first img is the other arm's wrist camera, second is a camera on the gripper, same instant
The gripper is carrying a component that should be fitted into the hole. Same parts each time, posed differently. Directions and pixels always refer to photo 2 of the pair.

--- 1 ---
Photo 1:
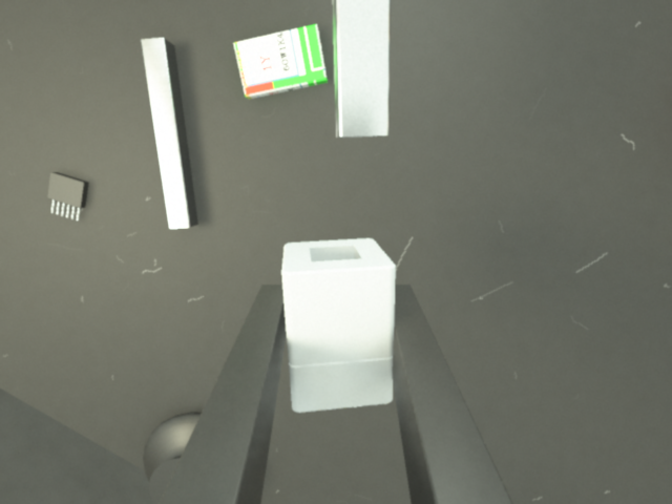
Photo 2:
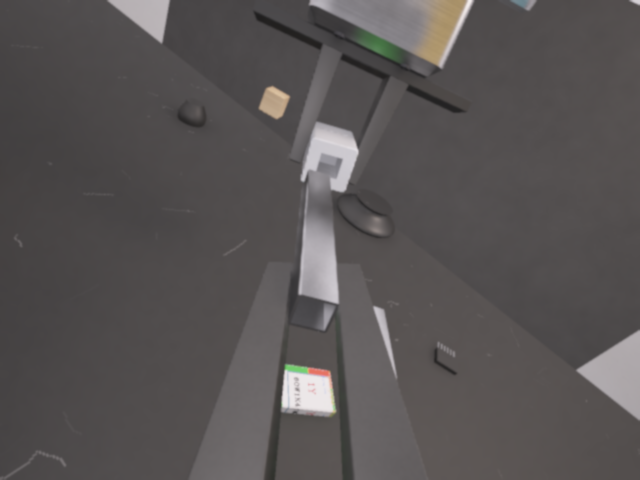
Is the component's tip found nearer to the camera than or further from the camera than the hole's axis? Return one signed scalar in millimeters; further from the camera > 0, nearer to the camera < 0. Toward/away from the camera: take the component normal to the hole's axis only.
-2
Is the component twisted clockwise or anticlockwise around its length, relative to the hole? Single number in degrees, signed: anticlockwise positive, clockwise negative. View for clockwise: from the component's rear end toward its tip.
-3
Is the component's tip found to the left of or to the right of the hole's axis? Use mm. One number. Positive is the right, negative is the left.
-6
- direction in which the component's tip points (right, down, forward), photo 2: [0.00, -0.53, 0.85]

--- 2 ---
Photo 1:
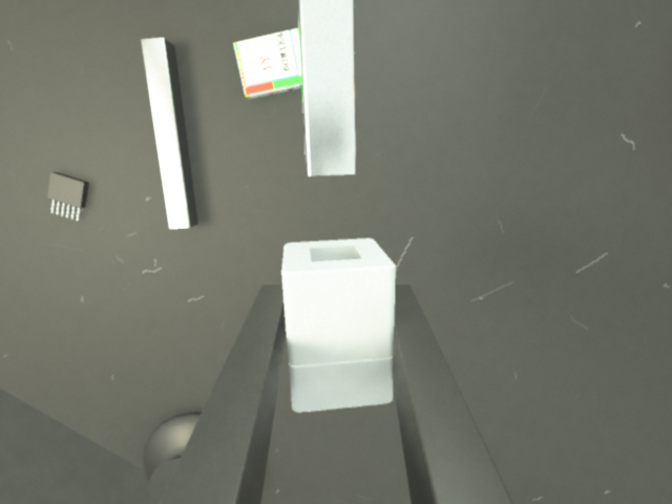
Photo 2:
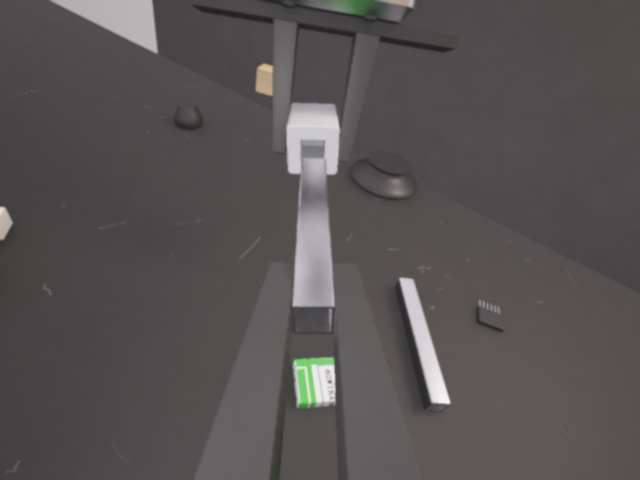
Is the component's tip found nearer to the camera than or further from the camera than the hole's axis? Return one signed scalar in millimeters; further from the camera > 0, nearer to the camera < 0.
0
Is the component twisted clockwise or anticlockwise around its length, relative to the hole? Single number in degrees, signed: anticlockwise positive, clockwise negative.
0
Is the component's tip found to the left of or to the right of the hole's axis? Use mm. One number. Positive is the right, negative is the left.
0
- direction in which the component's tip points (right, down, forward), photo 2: [-0.01, -0.61, 0.79]

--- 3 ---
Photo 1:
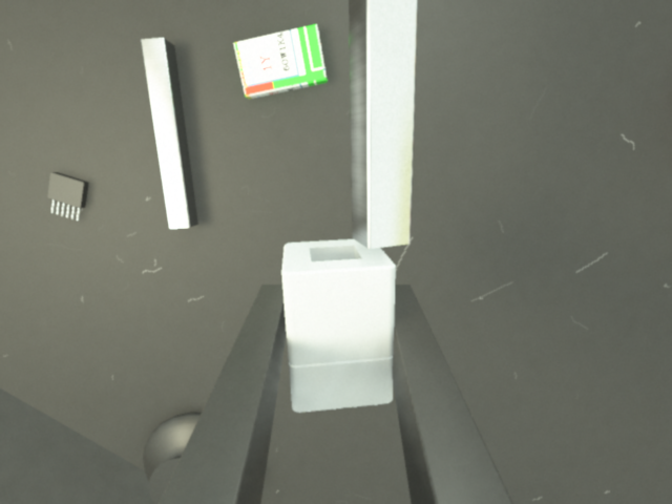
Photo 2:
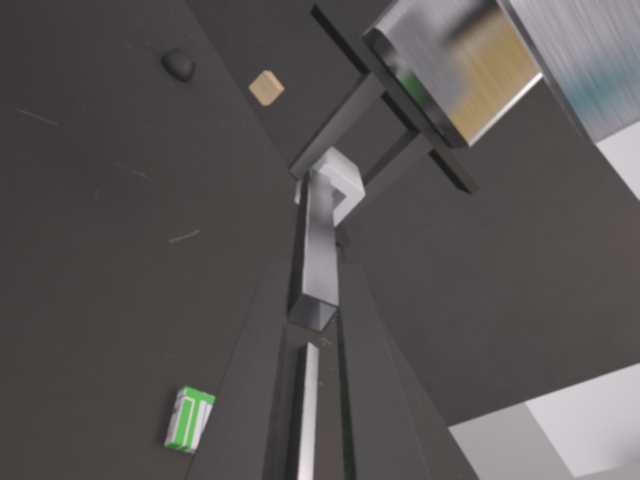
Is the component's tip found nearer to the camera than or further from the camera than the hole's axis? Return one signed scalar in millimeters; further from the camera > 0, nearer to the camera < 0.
-9
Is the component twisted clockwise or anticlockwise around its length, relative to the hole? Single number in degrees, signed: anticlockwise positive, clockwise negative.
12
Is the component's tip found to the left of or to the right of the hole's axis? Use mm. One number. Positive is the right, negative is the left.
-6
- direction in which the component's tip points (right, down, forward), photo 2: [0.00, -0.53, 0.85]

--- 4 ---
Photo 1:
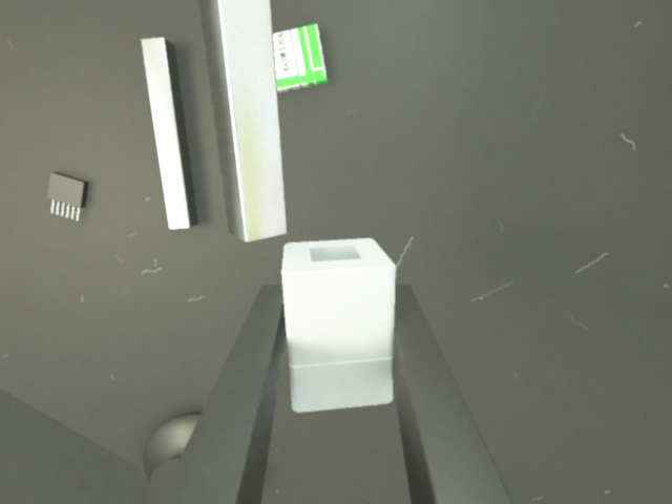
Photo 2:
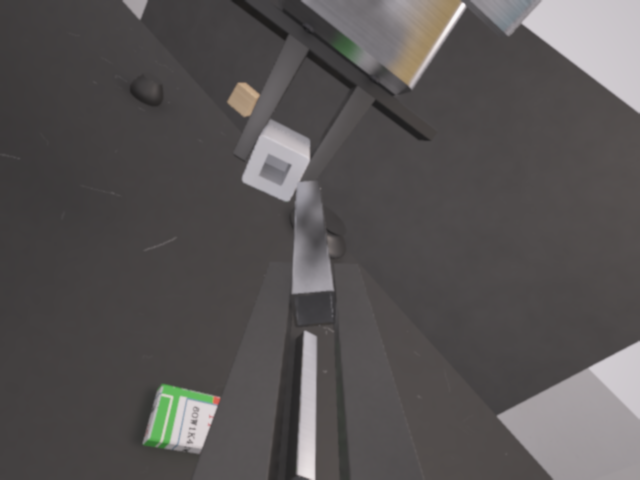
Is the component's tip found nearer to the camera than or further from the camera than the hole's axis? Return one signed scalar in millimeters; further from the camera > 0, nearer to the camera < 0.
5
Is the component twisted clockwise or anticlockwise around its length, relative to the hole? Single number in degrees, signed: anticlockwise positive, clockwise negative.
32
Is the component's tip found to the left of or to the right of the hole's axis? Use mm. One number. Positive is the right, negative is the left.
16
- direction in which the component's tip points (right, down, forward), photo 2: [-0.04, -0.46, 0.88]
